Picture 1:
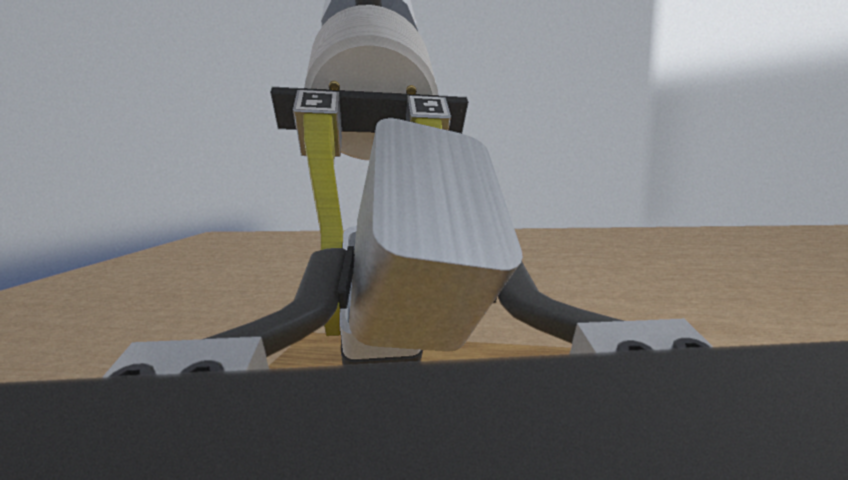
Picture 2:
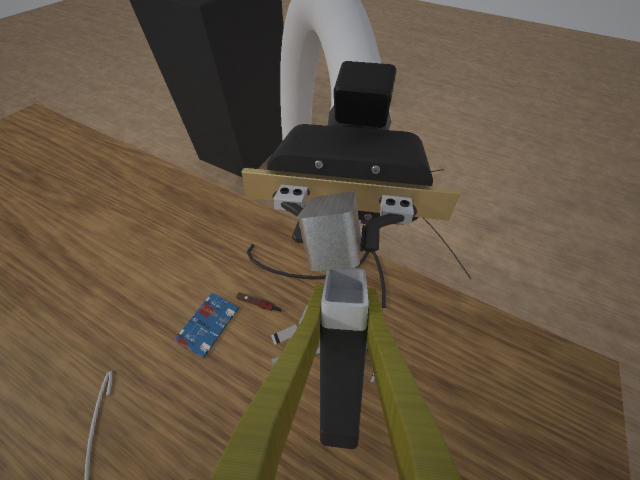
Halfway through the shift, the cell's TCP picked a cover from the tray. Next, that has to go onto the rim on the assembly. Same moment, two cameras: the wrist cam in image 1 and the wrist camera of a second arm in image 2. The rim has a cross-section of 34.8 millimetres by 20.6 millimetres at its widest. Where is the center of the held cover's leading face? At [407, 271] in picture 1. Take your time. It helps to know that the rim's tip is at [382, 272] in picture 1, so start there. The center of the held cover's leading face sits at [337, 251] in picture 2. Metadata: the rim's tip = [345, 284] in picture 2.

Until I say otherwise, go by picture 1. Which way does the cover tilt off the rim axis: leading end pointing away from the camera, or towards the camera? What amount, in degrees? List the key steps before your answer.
Leading end at [407, 271]
20 mm back along its center line: [432, 204]
If it were straight, that would be at [414, 204]
The difference has a component of 2.4 px away from the camera
At about 3.58 px/mm, that's 2.4 / 3.58 = 0.7 mm
Its tail end leans asin(0.7 / 20) = 2° that way, so its leading end points towards the camera
So: towards, 2°

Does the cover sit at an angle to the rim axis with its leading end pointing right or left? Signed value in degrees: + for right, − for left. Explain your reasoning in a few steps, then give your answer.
Leading end at [407, 271]
20 mm back along its center line: [432, 204]
If it were straight, that would be at [414, 204]
The difference has a component of 18.3 px right
At about 5.37 px/mm, that's 18.3 / 5.37 = 3.4 mm
Its tail end leans asin(3.4 / 20) = 10° that way, so its leading end points left
So: -10

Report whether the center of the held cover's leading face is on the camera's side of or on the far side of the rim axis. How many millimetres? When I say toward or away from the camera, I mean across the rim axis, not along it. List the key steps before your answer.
Picture 1: leading end at [407, 271], rim at [382, 272]
Picture 2: leading end at [337, 251], rim at [345, 284]
Let g be the gap along the axis, d the offset away from picture 1's camera, and s the offset to the right in picture 1
s ≈ 6.0 mm
In picture 1 it looks 0.4 mm out along the axis: 0.62 g + 0.79 d - 0.04 s = 0.4
In picture 2 it looks 15.9 mm out along the axis: 0.85 g - 0.52 d + 0.06 s = 15.9
Solving: g = 12.7 mm, d = -9.1 mm
So: camera's side, 9.1 mm

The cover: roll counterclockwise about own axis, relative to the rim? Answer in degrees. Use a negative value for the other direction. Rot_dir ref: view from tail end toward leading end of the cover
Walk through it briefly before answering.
Across its leading end, its midline runs from [353, 265] to [457, 278]
Matched to the rim, that would run from [353, 267] to [456, 276]
So it's rolled about 3° clockwise
So: -3

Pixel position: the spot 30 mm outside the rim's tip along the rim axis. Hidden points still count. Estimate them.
[385, 182]

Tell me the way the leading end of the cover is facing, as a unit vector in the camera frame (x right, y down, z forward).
[-0.28, 0.68, 0.68]

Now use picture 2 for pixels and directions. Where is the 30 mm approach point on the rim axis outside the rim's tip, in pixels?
[348, 226]

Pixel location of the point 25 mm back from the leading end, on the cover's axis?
[329, 204]

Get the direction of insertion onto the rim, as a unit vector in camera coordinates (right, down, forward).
[0.00, 0.93, 0.37]

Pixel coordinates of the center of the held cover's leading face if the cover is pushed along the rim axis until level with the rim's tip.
[336, 273]

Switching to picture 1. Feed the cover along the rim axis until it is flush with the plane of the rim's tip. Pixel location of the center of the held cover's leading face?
[403, 303]

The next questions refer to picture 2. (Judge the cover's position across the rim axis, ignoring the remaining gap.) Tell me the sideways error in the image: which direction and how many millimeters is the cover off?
Left, 4.7 mm

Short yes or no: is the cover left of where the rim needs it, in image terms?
Yes
